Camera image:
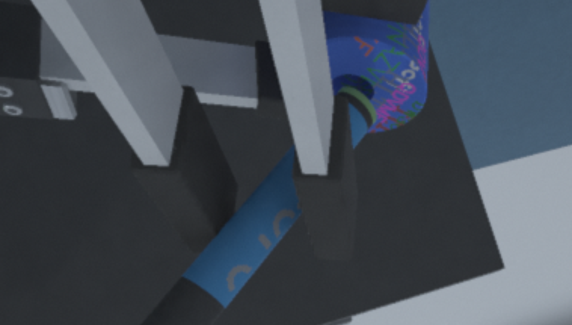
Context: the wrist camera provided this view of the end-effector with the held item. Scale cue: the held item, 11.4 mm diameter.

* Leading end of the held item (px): (357, 105)

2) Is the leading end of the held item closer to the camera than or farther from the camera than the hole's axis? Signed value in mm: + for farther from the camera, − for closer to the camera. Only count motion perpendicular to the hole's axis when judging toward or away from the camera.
-2.4
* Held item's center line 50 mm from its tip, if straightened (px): (344, 288)

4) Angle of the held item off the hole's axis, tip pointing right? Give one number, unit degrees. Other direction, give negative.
30
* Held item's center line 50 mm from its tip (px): (234, 255)
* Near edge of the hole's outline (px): (352, 74)
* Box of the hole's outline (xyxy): [329, 74, 374, 105]
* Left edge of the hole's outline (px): (329, 87)
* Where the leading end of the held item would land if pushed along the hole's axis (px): (359, 85)
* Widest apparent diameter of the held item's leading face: 47 px
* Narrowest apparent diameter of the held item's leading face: 23 px

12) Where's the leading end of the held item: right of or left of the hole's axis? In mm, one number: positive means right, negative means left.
1.9

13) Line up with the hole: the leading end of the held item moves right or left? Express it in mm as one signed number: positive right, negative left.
-1.9
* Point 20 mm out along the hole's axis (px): (346, 156)
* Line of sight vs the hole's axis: 50°
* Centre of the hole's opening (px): (351, 90)
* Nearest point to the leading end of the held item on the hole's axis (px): (350, 111)
